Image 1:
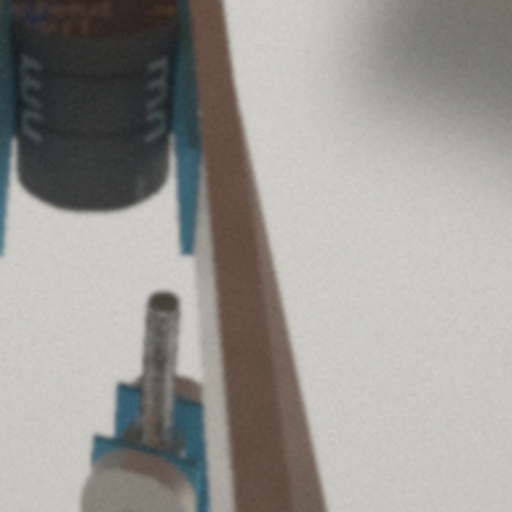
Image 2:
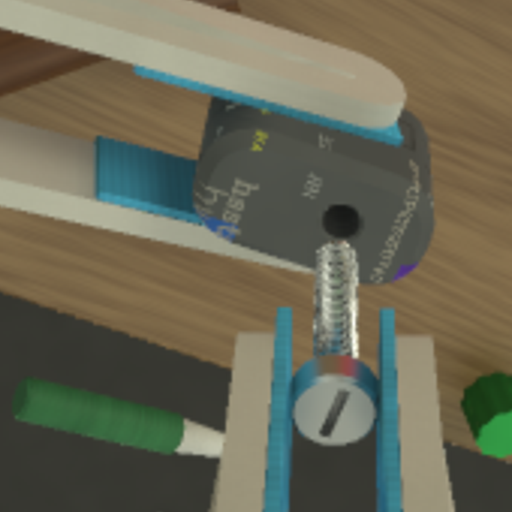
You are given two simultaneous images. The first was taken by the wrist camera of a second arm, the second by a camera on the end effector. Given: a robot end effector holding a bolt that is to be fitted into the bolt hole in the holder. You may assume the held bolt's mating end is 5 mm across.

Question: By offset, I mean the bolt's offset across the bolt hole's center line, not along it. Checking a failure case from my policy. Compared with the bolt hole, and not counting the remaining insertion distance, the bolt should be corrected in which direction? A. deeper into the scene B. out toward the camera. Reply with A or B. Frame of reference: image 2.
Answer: A
